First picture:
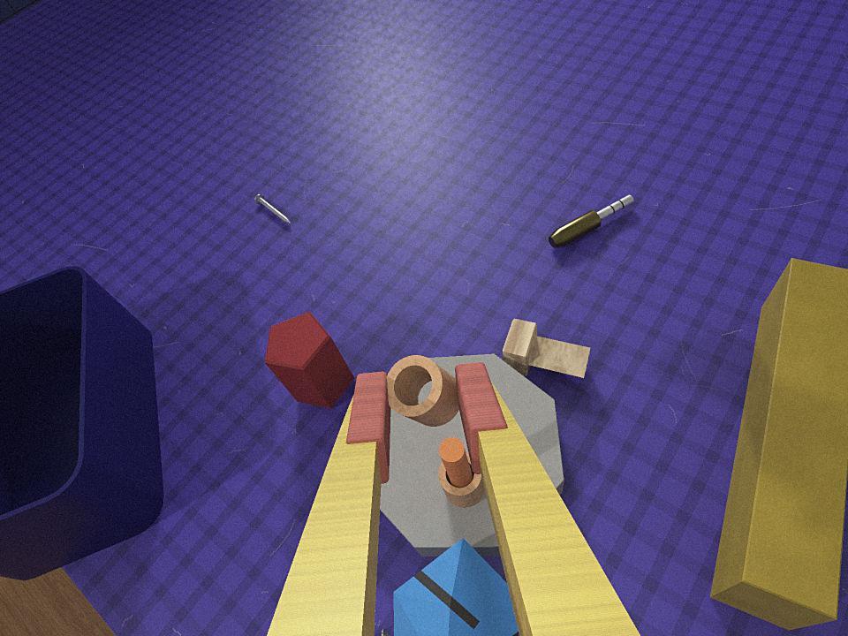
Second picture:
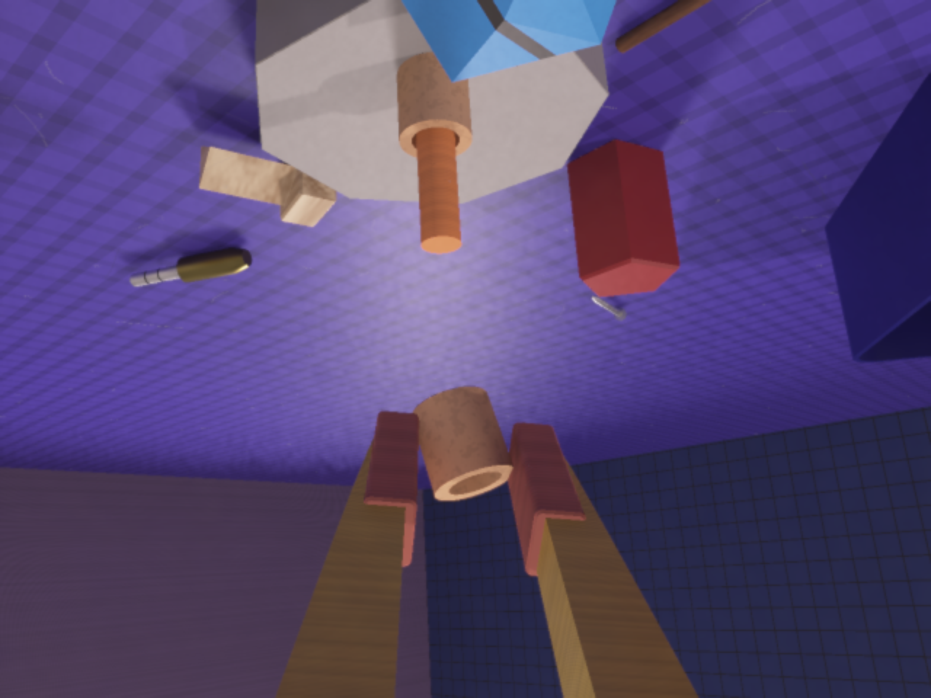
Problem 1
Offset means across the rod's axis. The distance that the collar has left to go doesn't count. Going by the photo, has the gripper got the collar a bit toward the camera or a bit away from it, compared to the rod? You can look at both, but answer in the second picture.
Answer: A bit away from the camera, 3 mm.
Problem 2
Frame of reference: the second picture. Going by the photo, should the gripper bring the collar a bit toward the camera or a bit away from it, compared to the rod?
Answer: A bit toward the camera, 3 mm.
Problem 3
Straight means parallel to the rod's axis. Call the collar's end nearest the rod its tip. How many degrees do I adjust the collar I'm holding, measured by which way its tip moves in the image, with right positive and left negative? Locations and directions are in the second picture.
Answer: 14°
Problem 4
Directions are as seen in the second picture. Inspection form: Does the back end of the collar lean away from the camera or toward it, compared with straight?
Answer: The back end leans 11° toward the camera.
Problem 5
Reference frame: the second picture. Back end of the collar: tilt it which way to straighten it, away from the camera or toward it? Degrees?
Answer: Away from the camera, 11°
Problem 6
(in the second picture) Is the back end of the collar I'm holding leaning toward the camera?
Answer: Yes.
